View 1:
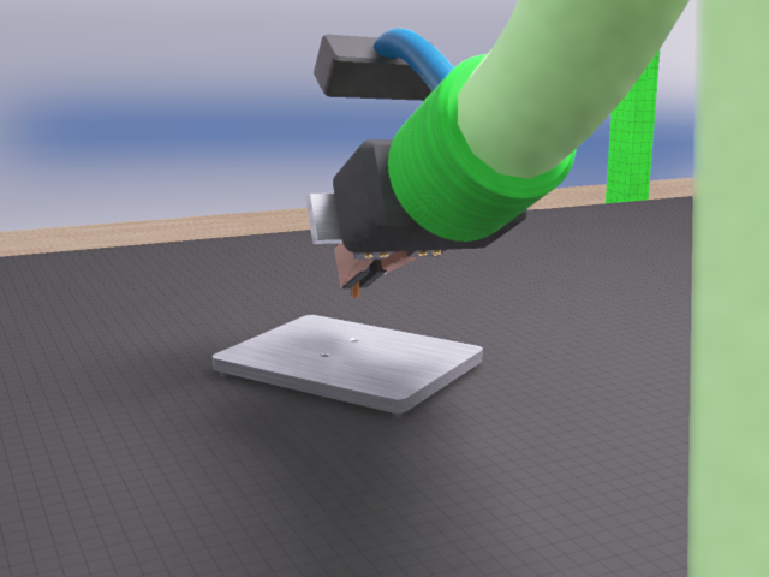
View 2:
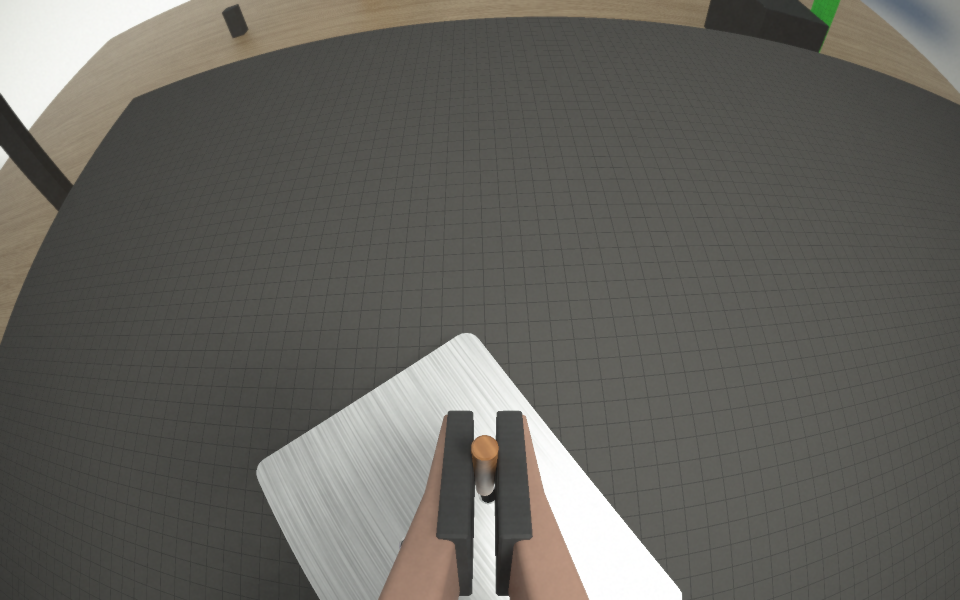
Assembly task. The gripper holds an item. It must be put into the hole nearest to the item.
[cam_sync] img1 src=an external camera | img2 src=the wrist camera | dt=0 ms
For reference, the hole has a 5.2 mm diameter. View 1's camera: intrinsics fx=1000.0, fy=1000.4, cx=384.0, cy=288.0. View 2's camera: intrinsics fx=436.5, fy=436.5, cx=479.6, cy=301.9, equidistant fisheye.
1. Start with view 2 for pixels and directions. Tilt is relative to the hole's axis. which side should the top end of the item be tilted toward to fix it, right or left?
left

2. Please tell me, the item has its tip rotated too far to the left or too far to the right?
Too far to the left.

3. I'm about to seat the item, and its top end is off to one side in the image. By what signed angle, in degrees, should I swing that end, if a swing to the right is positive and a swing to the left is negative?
-3°

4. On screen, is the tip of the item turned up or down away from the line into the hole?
down

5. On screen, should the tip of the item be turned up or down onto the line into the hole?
up
